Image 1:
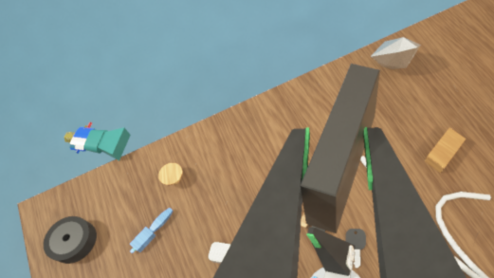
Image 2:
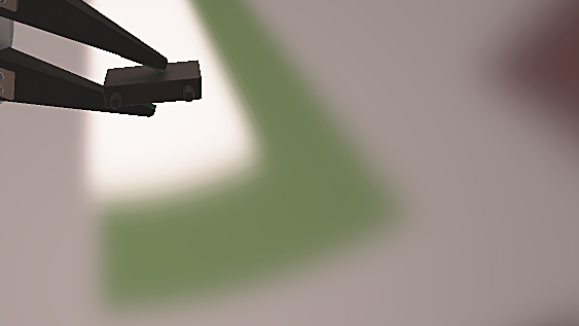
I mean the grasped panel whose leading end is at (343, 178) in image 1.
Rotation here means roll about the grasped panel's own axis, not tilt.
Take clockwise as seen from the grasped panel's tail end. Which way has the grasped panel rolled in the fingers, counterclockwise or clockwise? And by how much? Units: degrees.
clockwise, 19°

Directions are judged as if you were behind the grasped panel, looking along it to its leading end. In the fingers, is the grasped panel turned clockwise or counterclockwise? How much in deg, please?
clockwise, 19°

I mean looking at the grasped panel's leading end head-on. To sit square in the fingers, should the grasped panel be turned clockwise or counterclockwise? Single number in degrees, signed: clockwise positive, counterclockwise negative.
19

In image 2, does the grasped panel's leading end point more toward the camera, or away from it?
toward

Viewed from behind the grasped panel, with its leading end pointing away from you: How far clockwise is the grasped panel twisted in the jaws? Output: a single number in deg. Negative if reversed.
19
